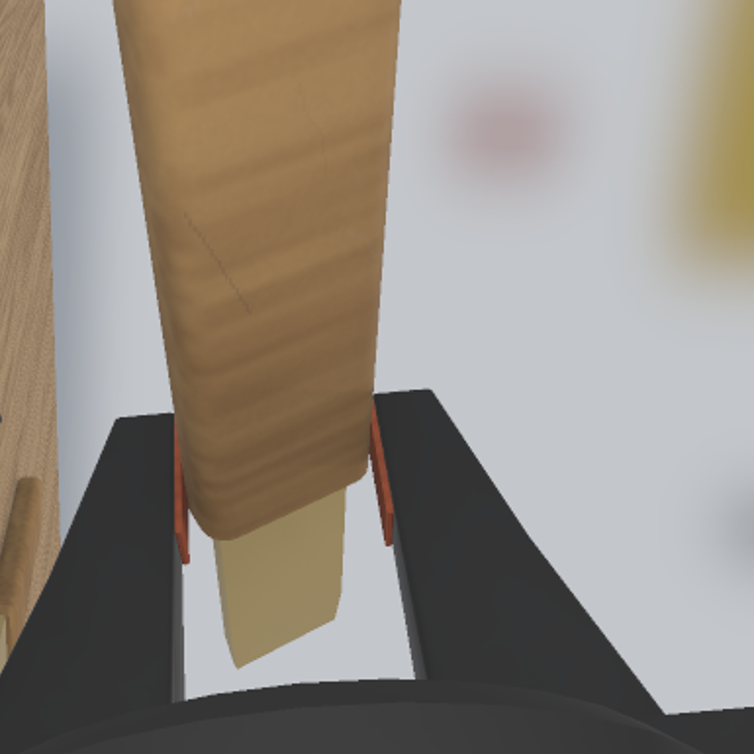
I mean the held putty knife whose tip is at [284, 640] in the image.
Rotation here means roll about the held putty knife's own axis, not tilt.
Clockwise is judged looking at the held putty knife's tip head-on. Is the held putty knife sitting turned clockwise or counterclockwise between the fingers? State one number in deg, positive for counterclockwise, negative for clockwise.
-25
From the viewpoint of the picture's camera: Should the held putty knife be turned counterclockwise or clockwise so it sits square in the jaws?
Clockwise
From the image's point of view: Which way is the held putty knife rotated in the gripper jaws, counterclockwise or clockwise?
Counterclockwise
